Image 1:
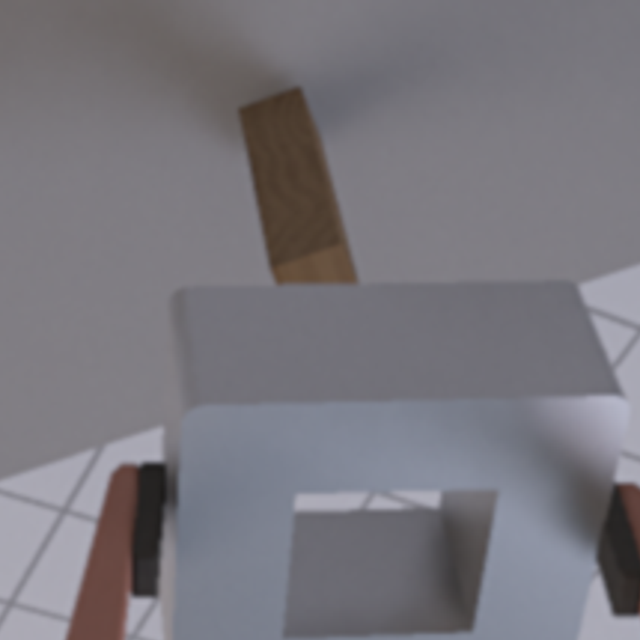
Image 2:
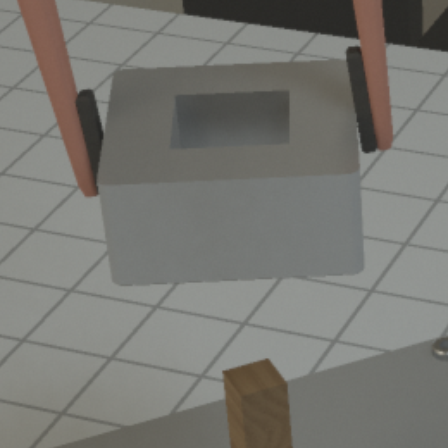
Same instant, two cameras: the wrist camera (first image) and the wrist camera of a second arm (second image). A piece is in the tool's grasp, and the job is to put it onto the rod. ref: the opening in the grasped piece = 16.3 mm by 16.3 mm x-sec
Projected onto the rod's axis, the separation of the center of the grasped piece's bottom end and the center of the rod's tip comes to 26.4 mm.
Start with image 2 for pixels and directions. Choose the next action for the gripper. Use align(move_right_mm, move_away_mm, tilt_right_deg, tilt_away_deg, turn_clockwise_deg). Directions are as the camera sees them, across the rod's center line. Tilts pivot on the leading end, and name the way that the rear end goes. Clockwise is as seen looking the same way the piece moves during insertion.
align(-0.1, -1.9, 0, 0, -22)
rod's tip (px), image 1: (317, 285)
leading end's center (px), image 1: (358, 441)
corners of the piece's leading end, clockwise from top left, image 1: (167, 284), (583, 277), (523, 577), (157, 588)
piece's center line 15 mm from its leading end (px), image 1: (386, 560)
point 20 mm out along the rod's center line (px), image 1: (346, 411)
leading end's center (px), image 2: (240, 217)
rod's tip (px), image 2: (254, 376)
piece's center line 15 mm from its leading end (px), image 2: (231, 123)
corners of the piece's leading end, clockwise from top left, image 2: (126, 165), (357, 155), (365, 275), (110, 287)
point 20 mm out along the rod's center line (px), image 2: (243, 263)
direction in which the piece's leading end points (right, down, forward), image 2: [0.02, 0.77, 0.64]
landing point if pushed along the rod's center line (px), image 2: (254, 369)
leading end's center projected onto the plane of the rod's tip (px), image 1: (318, 269)
